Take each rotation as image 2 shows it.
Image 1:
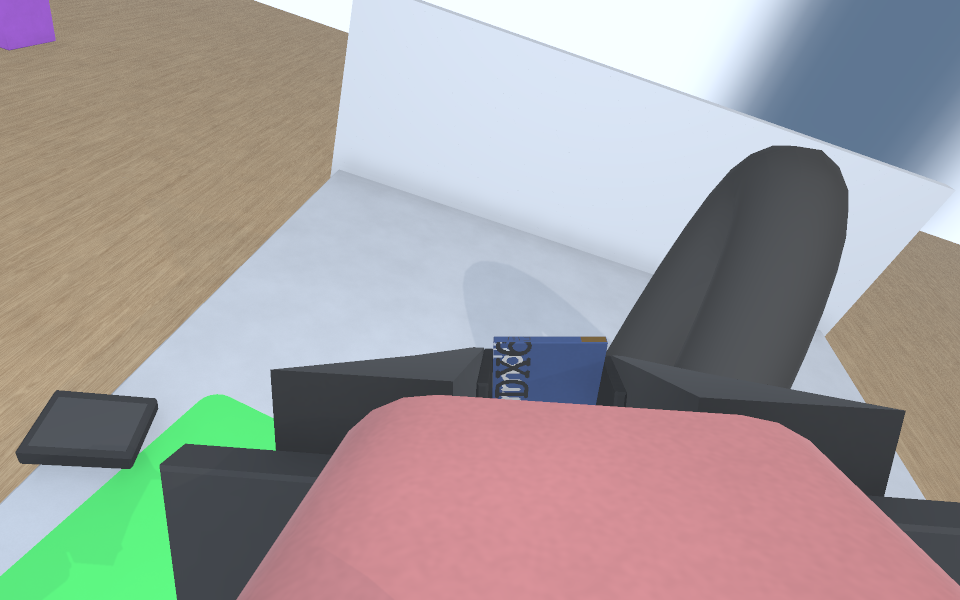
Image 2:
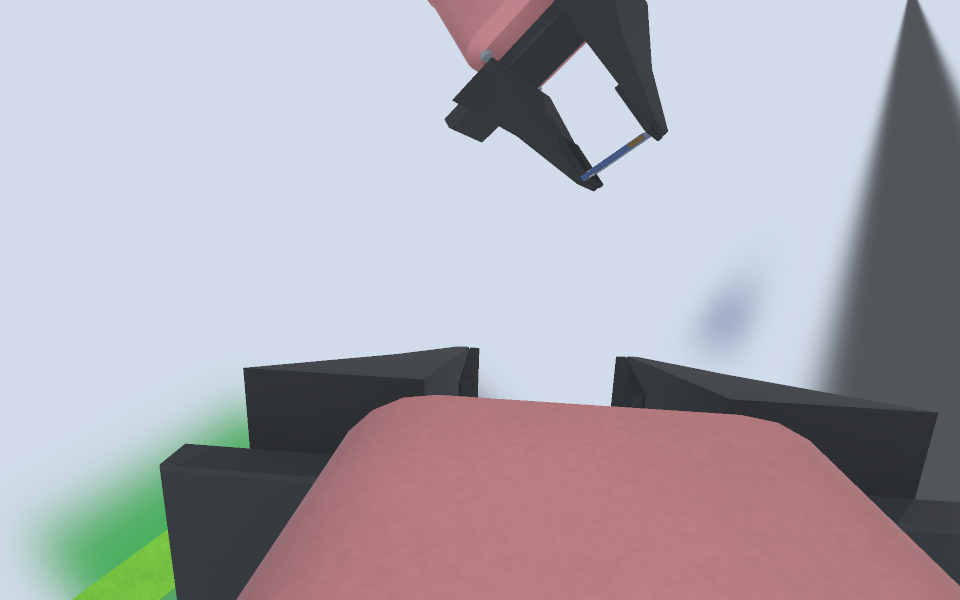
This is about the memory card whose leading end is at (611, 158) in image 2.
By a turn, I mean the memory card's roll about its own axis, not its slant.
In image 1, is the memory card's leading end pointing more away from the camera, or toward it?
Away
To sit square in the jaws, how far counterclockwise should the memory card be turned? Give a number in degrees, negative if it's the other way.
5
